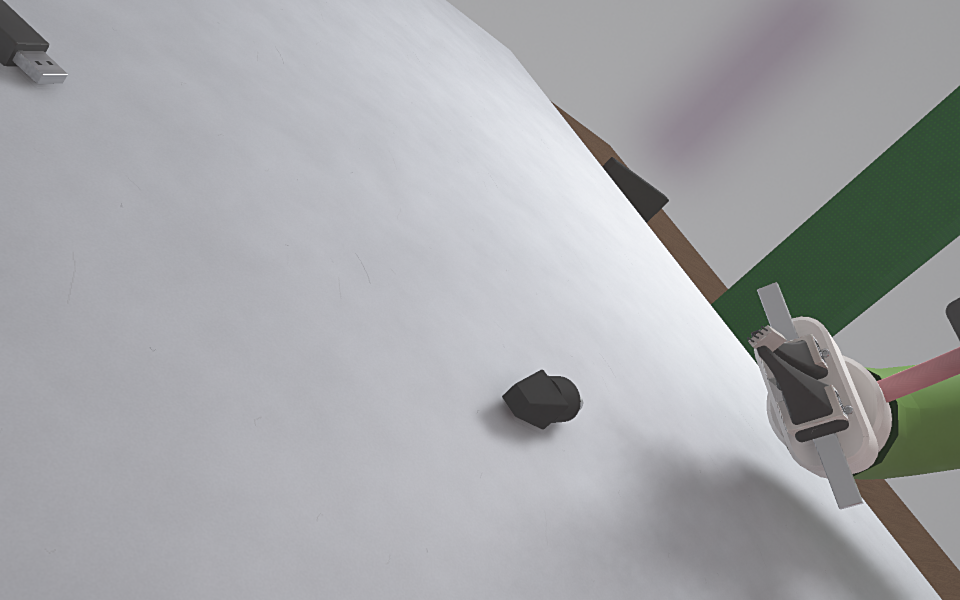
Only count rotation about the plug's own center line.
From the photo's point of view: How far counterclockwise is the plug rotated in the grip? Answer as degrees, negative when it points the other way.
+19
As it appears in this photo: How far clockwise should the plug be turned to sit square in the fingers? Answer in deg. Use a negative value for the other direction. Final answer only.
+19
